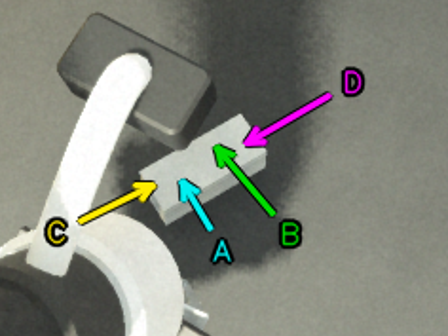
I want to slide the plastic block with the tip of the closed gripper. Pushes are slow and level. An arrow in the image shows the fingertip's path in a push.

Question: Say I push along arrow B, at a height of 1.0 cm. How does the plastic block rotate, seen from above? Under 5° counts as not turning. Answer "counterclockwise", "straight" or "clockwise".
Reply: counterclockwise
